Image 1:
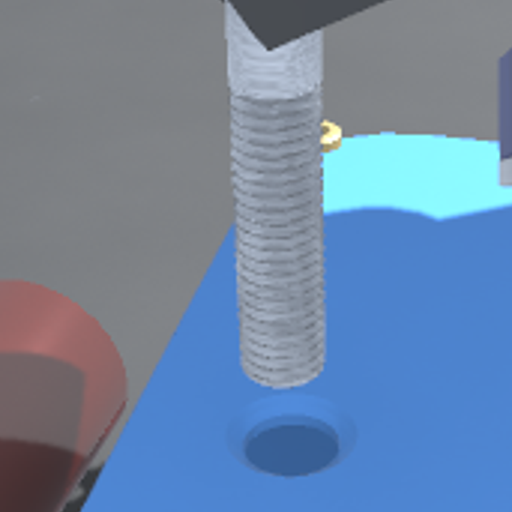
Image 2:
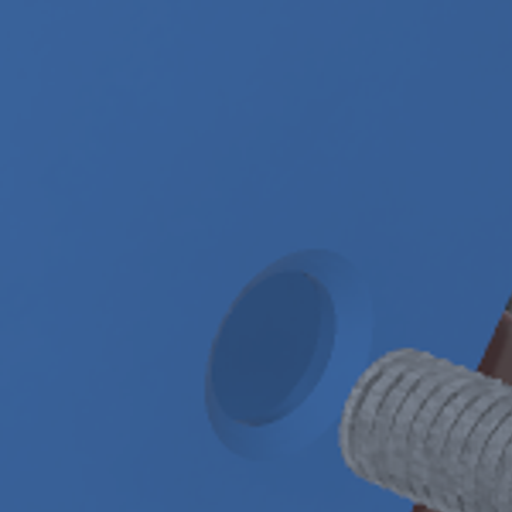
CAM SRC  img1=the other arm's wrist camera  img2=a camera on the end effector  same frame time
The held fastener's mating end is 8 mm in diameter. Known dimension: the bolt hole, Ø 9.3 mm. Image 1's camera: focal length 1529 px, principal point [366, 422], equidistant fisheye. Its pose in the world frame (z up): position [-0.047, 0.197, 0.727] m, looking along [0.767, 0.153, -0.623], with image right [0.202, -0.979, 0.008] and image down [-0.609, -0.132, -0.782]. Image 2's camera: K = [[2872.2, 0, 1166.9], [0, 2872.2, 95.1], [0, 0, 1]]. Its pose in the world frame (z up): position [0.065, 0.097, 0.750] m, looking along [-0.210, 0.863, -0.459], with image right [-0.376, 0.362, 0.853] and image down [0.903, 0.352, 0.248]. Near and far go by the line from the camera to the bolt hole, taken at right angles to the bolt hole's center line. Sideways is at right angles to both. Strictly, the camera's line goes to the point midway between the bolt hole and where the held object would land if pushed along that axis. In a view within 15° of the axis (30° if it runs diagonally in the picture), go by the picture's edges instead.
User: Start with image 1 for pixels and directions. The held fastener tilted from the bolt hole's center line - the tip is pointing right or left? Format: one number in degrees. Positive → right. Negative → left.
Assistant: 0
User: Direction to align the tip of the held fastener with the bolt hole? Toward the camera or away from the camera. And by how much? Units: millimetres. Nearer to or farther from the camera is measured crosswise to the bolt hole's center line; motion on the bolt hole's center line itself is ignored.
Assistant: toward, 1.1 mm
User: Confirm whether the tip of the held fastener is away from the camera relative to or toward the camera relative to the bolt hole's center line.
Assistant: away
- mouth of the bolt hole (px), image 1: [291, 433]
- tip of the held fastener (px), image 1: [283, 364]
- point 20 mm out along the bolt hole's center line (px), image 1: [286, 256]
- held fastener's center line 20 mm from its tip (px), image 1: [277, 177]
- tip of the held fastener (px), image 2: [387, 412]
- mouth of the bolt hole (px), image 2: [291, 355]
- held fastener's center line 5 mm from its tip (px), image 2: [453, 439]
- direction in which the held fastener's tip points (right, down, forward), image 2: [-0.85, -0.25, 0.46]
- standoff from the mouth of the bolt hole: 7.4 mm
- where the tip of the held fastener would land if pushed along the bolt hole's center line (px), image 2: [293, 373]
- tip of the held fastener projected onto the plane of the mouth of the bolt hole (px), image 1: [285, 426]
